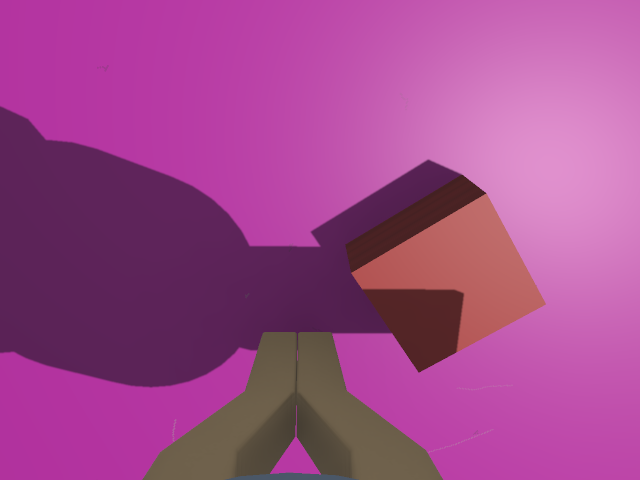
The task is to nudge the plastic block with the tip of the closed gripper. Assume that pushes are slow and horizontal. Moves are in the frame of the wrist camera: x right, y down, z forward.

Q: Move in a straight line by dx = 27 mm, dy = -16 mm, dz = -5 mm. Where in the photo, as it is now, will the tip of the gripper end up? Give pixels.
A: (404, 294)

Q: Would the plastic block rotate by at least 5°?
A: No
